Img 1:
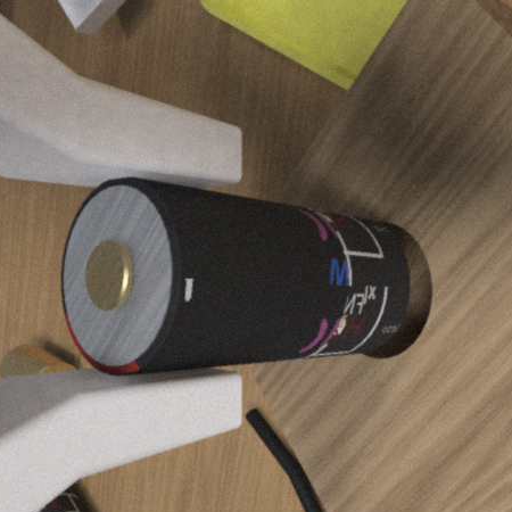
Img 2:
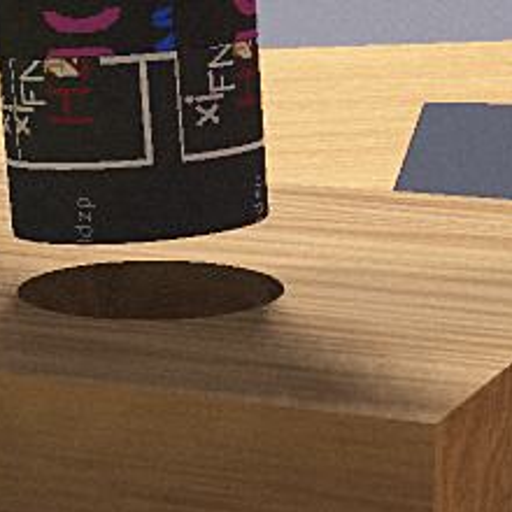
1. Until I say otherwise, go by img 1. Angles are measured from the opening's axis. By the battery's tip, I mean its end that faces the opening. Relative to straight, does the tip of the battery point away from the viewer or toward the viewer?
away
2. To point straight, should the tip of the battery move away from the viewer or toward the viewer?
toward
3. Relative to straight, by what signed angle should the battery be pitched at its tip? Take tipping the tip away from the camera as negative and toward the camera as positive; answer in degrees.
+5°
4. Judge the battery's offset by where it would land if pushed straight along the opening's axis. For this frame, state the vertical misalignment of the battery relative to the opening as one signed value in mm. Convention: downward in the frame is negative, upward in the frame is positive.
+0.9 mm
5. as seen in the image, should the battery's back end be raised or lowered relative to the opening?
it should be lowered.
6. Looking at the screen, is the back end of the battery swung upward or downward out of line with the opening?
upward
